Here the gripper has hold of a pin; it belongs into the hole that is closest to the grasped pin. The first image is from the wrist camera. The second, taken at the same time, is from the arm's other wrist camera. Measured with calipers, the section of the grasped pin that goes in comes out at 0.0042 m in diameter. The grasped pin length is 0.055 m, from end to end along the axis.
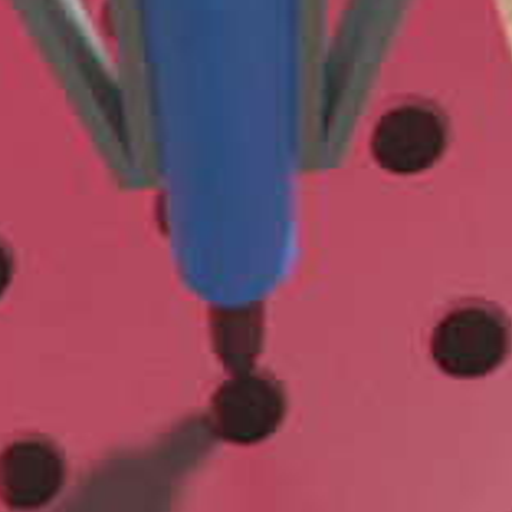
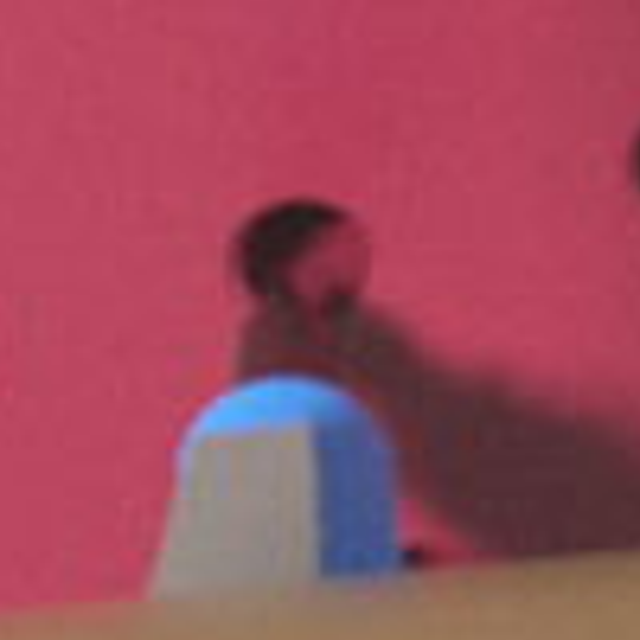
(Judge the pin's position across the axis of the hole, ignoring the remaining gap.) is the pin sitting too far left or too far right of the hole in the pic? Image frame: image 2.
too far left
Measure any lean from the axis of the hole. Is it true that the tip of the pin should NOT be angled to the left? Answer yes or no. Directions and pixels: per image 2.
yes
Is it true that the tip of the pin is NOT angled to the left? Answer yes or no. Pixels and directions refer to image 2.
no
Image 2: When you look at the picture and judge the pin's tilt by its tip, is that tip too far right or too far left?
The tip is too far left.
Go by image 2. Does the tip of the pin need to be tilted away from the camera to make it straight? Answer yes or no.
no
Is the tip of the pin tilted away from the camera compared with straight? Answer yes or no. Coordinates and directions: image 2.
yes
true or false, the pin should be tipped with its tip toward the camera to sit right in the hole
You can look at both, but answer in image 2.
true
